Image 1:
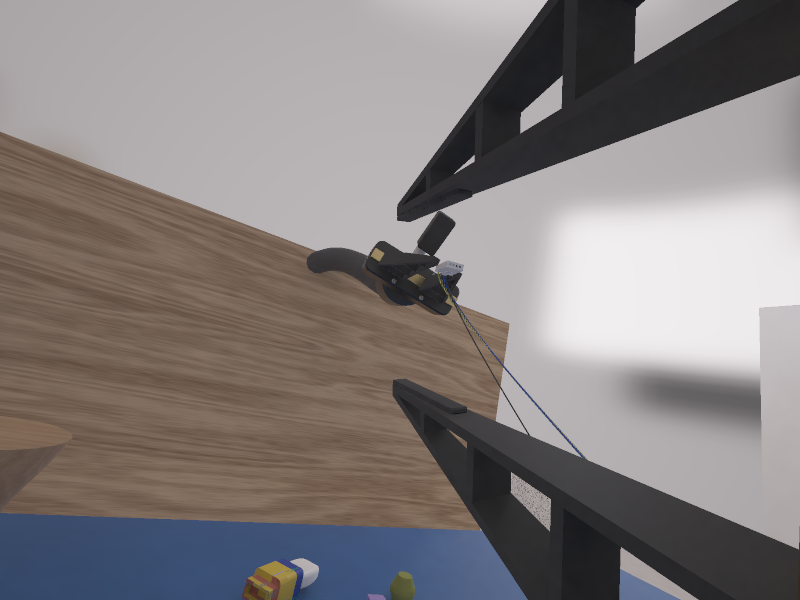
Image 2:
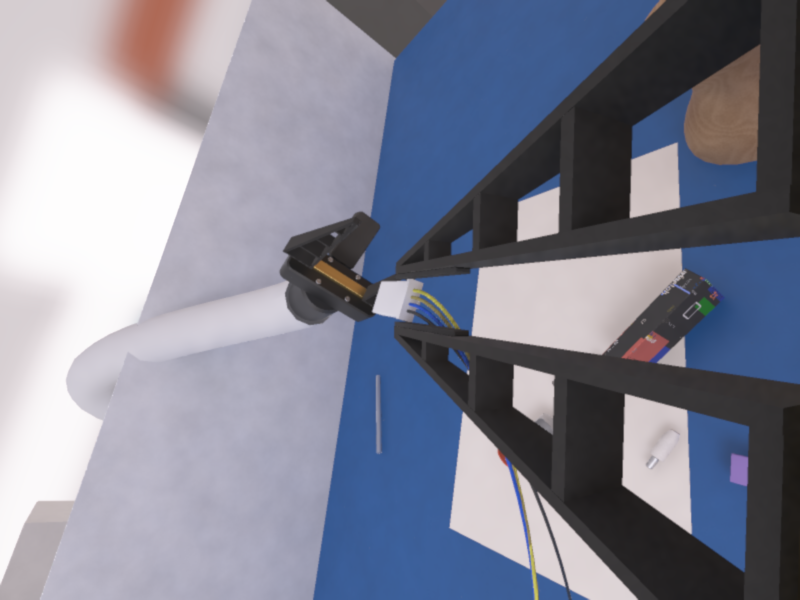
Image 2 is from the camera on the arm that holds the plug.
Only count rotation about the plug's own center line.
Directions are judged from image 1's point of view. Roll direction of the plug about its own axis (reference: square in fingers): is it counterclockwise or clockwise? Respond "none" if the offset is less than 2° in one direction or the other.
counterclockwise

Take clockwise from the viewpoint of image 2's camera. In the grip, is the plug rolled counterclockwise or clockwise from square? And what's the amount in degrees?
clockwise, 16°
